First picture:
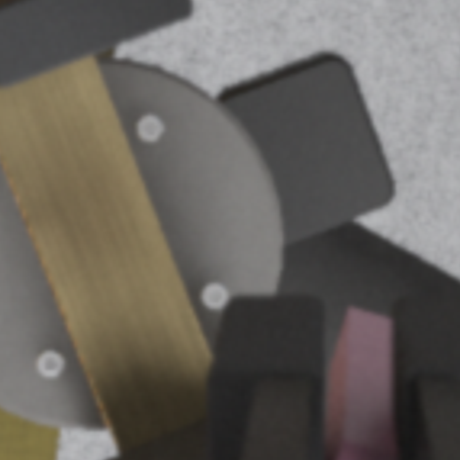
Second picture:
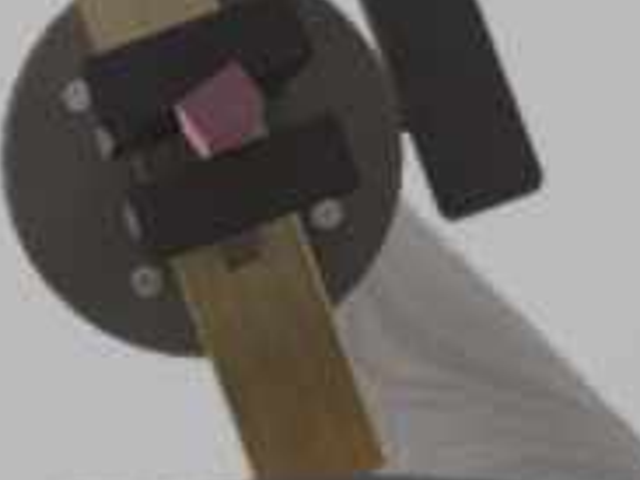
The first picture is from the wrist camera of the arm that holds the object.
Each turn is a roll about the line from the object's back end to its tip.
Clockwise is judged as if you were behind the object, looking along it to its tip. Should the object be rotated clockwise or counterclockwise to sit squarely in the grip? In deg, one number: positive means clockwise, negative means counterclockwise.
-16
